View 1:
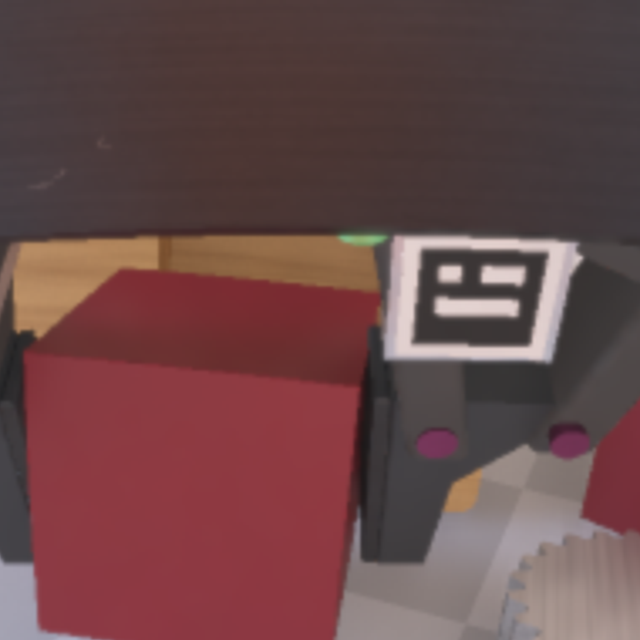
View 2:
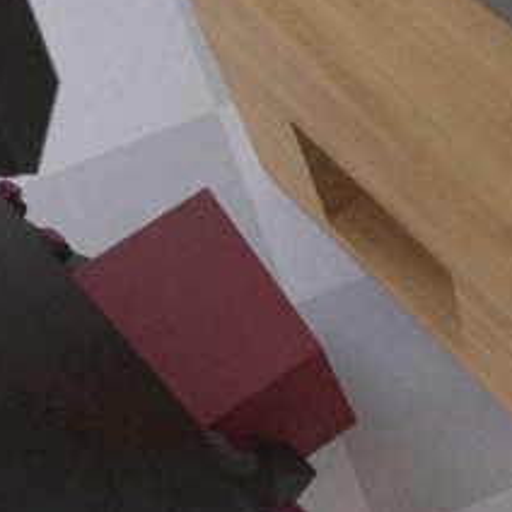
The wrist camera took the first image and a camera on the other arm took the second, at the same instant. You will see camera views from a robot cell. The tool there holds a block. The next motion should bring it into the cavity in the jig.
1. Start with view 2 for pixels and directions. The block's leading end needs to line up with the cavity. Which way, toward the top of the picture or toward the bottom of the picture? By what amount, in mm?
2.9 mm down
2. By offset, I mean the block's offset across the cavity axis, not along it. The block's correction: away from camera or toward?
Toward the camera.
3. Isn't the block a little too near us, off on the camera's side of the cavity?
No
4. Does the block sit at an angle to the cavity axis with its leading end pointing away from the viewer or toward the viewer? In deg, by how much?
3 degrees toward
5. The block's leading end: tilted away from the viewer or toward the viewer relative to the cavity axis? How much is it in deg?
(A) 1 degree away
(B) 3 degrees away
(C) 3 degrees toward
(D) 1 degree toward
C
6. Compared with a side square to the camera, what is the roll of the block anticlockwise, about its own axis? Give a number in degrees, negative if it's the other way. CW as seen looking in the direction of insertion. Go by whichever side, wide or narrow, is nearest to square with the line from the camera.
26
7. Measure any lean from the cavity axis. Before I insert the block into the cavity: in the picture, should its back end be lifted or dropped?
Dropped
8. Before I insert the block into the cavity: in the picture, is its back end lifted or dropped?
Lifted
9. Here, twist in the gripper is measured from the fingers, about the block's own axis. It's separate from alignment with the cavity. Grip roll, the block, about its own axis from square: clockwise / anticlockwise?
clockwise
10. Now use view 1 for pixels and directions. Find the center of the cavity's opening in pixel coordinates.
(279, 335)
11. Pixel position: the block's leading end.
(242, 400)
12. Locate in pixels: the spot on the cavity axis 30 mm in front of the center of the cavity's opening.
(275, 404)
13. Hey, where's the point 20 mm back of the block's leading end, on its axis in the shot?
(214, 455)
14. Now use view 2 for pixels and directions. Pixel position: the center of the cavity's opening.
(382, 244)
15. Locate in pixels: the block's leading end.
(284, 307)
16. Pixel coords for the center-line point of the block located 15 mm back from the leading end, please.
(213, 355)
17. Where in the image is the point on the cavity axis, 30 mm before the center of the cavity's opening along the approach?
(254, 355)
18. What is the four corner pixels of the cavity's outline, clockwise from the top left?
(288, 118), (450, 271), (469, 362), (328, 223)
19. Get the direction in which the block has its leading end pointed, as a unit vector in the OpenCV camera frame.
[0.81, -0.54, 0.23]
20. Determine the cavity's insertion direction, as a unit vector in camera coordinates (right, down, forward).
[0.73, -0.62, 0.29]
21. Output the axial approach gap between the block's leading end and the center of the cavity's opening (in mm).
20.0
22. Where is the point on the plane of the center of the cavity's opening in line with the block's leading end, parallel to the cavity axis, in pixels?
(367, 237)
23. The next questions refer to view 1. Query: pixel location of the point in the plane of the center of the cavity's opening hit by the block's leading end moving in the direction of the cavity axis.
(248, 355)
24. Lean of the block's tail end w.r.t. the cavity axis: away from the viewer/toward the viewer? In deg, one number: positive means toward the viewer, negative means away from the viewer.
0
